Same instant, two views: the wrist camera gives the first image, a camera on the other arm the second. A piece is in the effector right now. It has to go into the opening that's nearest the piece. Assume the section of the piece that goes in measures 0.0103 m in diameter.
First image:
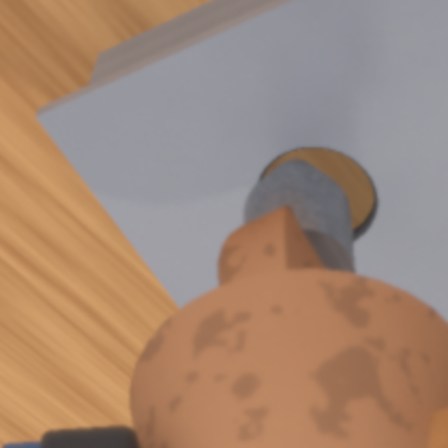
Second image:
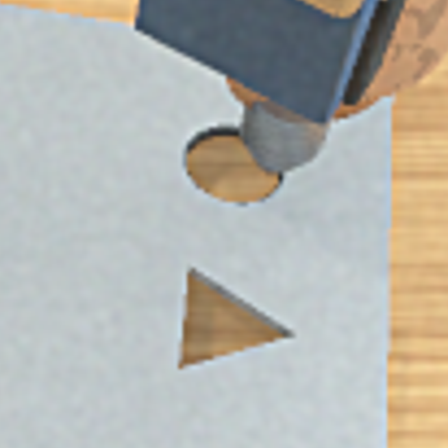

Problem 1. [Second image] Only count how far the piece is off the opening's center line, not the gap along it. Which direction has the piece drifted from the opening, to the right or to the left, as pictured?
It has drifted to the right.
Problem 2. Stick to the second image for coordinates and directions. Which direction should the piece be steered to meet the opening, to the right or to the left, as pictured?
It should be steered to the left.
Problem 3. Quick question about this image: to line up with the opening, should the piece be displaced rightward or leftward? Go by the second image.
It should be displaced leftward.
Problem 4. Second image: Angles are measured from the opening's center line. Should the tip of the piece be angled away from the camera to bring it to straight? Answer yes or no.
no
